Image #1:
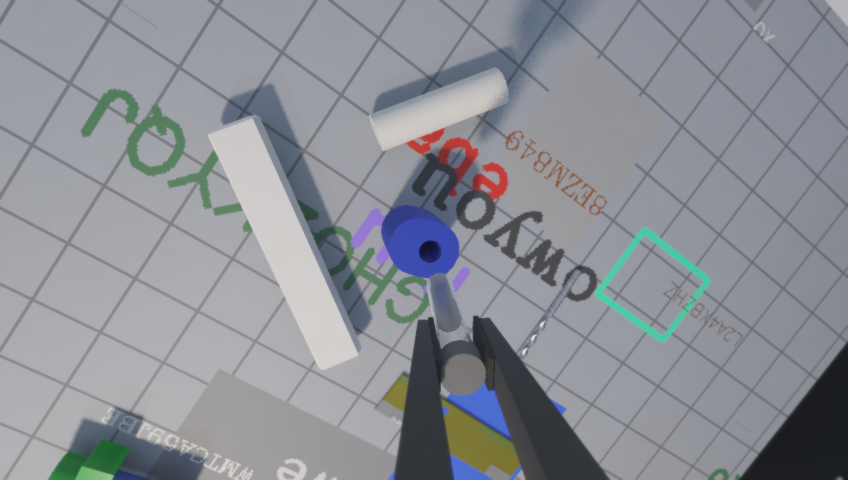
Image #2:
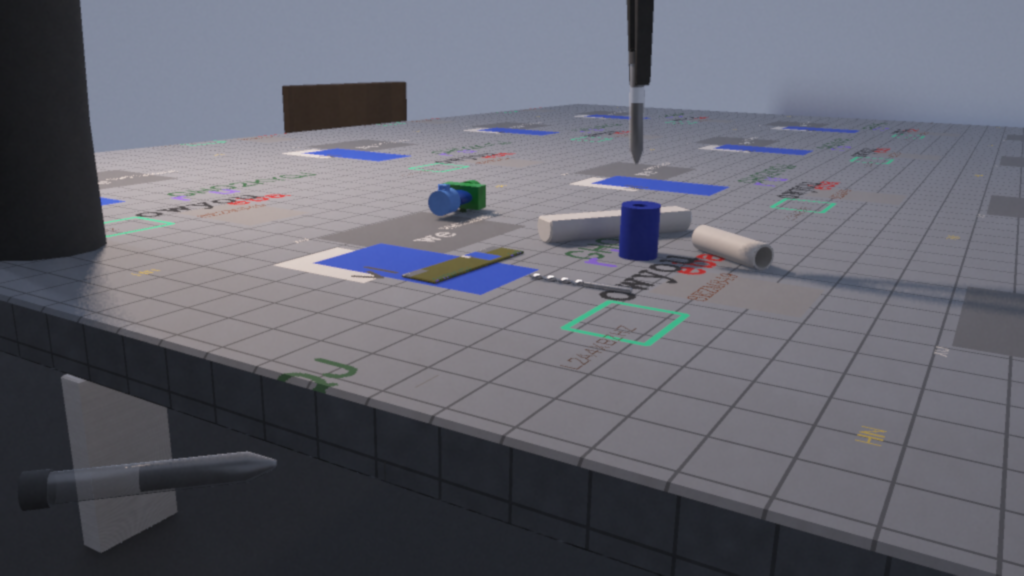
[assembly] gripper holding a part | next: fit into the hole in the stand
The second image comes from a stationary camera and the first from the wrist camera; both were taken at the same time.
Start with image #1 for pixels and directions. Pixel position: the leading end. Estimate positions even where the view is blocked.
(437, 277)
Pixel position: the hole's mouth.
(430, 251)
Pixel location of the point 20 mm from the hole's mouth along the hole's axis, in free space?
(441, 266)
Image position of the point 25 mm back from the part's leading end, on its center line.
(445, 306)
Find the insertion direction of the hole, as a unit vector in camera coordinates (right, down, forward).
[-0.19, -0.22, 0.96]
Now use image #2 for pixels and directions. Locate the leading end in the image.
(636, 164)
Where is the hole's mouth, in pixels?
(640, 205)
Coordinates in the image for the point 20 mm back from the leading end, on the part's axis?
(636, 128)
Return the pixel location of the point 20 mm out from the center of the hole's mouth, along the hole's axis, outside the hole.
(642, 170)
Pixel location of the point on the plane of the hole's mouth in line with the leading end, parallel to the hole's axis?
(634, 204)
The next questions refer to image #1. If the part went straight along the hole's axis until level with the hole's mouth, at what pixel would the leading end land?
(424, 259)
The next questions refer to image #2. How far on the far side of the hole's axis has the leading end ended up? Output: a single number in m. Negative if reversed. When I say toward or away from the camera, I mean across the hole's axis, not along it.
0.0013
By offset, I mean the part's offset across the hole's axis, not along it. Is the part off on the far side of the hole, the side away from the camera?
Yes
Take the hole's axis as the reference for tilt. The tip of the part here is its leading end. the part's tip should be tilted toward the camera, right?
no
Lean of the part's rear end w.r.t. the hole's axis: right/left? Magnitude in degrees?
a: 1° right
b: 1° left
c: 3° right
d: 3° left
d
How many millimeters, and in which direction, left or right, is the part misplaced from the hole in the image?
3.2 mm, left
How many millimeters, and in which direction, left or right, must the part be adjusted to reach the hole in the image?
3.2 mm, right
